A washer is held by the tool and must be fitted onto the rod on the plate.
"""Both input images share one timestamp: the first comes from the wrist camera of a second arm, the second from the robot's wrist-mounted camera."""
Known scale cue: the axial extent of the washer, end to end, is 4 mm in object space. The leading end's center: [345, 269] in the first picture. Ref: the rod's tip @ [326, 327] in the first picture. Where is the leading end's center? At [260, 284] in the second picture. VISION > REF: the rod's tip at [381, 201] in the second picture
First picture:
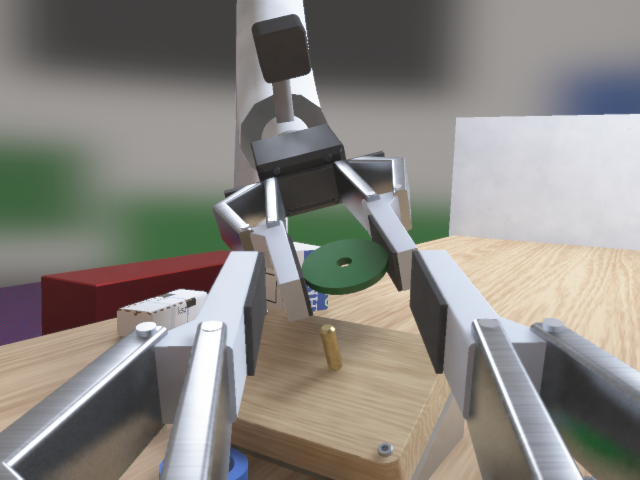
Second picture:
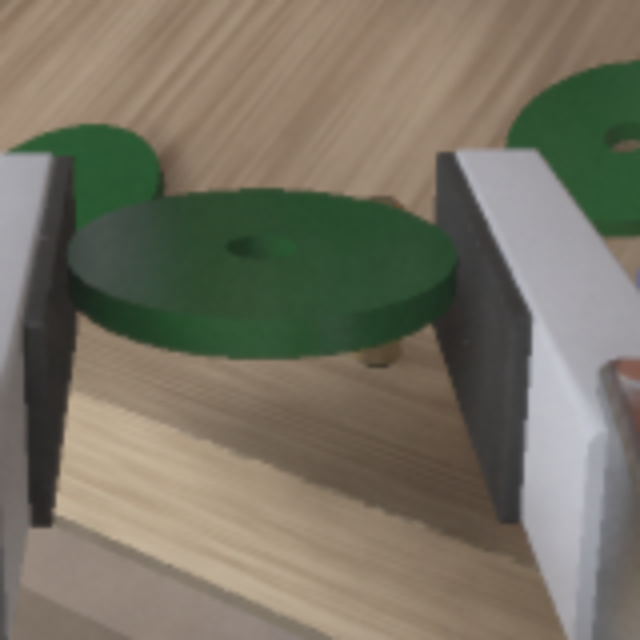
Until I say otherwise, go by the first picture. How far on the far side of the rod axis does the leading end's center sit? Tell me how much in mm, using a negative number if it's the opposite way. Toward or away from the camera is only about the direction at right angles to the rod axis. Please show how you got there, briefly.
The first picture: leading end at [345, 269], rod at [326, 327]
The second picture: leading end at [260, 284], rod at [381, 201]
Let g be the gap along the axis, d the offset away from the first picture's camera, and s the offset to the right in the first picture
s ≈ 13.7 mm
In the first picture it looks 24.3 mm out along the axis: 0.8 g + 0.6 d - 0.02 s = 24.3
In the second picture it looks -9.1 mm out along the axis: 0.94 g - 0.34 d - 0.01 s = -9.1
Solving: g = 3.6 mm, d = 36.2 mm
Answer: 36.2

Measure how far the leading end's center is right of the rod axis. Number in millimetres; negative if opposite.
13.7

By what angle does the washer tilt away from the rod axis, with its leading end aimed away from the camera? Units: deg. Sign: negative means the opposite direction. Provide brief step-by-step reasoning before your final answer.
Leading end at [345, 269]
10 mm back along its center line: [342, 251]
If it were straight, that would be at [341, 250]
The difference has a component of 0.4 px toward the camera
At about 1.07 px/mm, that's 0.4 / 1.07 = 0.4 mm
Its back end leans asin(0.4 / 10) = 2° that way, so its leading end points away from the camera
Answer: 2
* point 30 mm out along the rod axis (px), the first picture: [312, 266]
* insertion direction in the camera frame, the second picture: [0.01, 0.95, 0.30]
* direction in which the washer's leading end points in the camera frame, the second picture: [0.01, 0.96, 0.26]
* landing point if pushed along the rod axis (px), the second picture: [260, 316]
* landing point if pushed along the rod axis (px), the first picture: [346, 275]
